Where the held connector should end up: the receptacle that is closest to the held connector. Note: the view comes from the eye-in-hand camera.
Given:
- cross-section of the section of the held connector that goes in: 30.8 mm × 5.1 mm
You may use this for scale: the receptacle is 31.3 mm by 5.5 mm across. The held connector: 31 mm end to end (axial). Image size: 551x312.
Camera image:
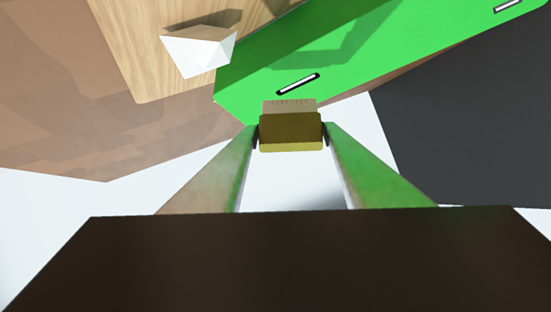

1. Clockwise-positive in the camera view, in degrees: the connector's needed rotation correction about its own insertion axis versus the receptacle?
-31°
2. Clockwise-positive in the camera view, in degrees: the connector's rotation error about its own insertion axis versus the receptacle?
31°
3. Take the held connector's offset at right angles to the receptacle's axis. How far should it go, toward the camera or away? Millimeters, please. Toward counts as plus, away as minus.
-10 mm
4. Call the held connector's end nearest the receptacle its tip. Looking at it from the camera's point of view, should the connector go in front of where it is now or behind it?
behind
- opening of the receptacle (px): [297, 84]
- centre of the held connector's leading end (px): [289, 101]
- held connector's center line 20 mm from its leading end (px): [290, 130]
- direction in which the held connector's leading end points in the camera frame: [0.00, -0.83, 0.55]
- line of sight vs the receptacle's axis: 46 degrees
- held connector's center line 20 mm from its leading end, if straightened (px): [290, 130]
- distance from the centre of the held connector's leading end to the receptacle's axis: 12 mm
